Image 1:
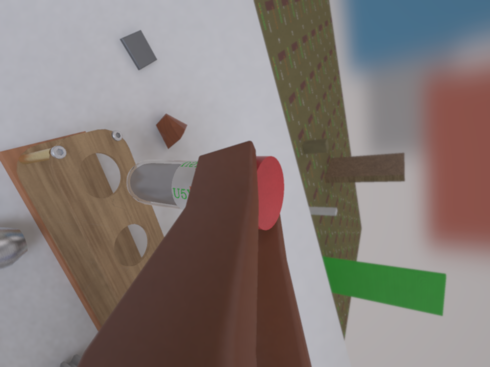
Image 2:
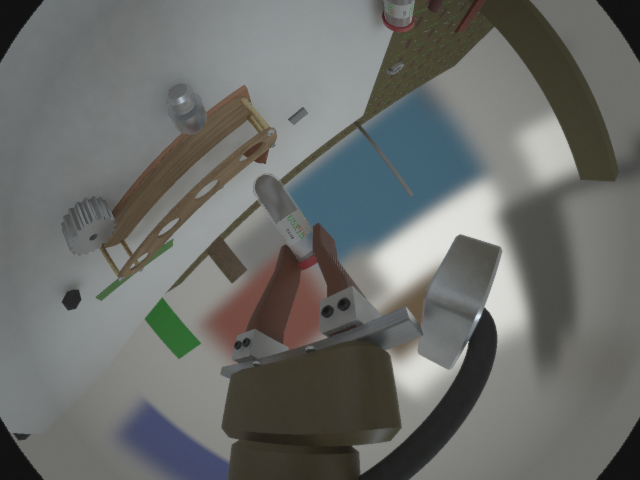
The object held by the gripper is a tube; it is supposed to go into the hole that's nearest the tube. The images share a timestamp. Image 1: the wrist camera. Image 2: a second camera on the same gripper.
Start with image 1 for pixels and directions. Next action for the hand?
Swing the tube's back end 6° up in the image and 3° away from the camera, pivoting on its tip. Shift the tube 4.4 mm up in the image and 7.4 mm towards the camera. Then push it straight in.
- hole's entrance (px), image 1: (102, 175)
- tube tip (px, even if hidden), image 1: (136, 180)
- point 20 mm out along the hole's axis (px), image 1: (127, 172)
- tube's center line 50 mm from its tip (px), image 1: (214, 188)
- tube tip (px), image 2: (259, 176)
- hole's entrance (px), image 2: (252, 152)
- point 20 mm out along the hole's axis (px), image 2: (268, 172)
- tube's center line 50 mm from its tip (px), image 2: (296, 231)
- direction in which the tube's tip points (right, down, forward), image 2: [-0.55, -0.83, -0.11]
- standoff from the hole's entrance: 16.8 mm
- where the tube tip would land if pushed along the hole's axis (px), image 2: (246, 159)
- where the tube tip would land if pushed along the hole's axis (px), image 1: (116, 182)
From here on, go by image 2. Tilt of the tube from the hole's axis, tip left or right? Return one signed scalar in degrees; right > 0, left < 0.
5
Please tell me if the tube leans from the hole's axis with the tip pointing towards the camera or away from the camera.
away
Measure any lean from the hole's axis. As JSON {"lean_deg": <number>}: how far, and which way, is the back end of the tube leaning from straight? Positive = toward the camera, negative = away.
{"lean_deg": 5}
